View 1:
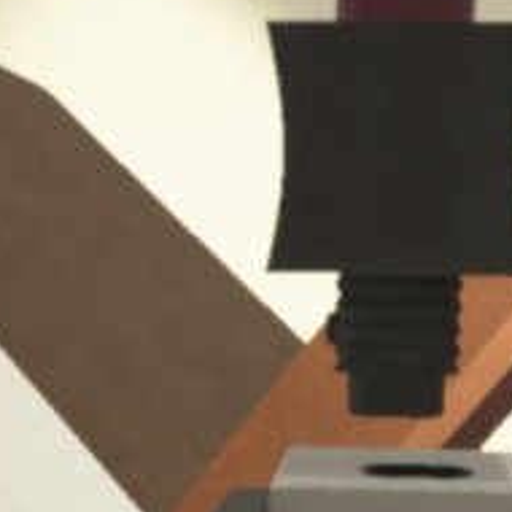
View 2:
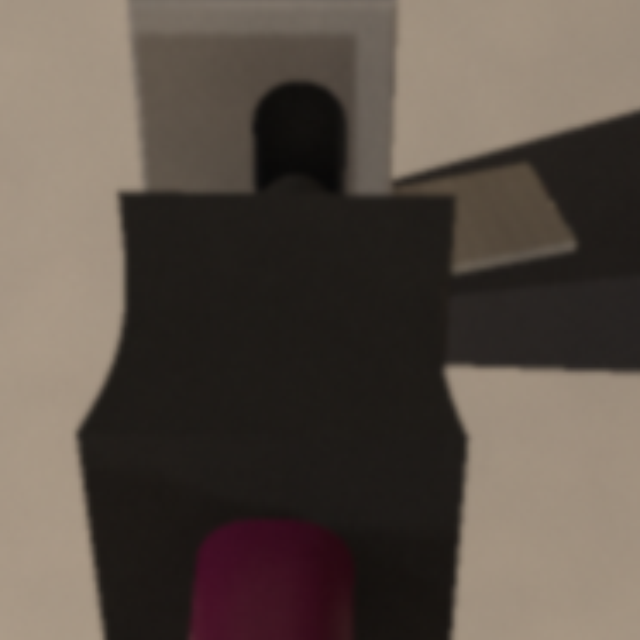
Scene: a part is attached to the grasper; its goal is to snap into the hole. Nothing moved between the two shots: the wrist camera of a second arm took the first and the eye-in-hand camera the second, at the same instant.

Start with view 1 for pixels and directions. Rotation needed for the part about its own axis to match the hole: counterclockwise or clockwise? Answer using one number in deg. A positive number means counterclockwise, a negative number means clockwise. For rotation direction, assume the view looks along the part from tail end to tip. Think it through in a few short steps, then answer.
Across its tip, its midline runs from [350, 413] to [441, 415]
Matched to the hole, that would run from [350, 413] to [441, 415]
So it's rolled about 0°
=> 0
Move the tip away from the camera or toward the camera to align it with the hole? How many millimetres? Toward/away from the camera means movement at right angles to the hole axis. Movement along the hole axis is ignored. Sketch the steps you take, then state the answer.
View 1: tip at [395, 414], hole at [416, 471]
View 2: tip at [296, 235], hole at [299, 159]
Let g be the gap along the axis, d the offset away from view 1's camera, and s the offset to the right in view 1
s ≈ -3.1 mm
In view 1 it looks 7.8 mm out along the axis: 0.97 g + 0.23 d = 7.8
In view 2 it looks -0.2 mm across the axis (right is positive): -1.0 d = -0.2
Solving: g = 8.0 mm, d = 0.2 mm
=> Toward, 0.2 mm
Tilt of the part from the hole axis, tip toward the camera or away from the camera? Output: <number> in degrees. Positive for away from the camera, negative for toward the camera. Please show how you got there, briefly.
If it were straight, the part would be seen about 80° from end-on
It's seen about 81° from end-on
Its tail end leans 81 - 80 = 1° away from the camera, so its tip points toward the camera
=> -1
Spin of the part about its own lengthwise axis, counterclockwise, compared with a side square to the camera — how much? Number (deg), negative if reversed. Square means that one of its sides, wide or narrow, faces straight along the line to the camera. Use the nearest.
1
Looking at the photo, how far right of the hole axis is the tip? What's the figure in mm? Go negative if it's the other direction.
-3.1
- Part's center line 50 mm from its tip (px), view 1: [405, 38]
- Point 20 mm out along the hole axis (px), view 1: [420, 329]
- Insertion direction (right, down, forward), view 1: [-0.01, 0.98, 0.19]
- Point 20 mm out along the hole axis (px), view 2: [298, 283]
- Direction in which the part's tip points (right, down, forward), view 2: [0.02, -0.76, 0.65]
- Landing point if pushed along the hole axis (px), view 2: [297, 188]
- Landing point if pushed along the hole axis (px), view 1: [394, 470]
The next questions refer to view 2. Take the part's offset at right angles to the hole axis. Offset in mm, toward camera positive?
-3.1 mm
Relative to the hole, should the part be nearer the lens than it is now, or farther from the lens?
Nearer
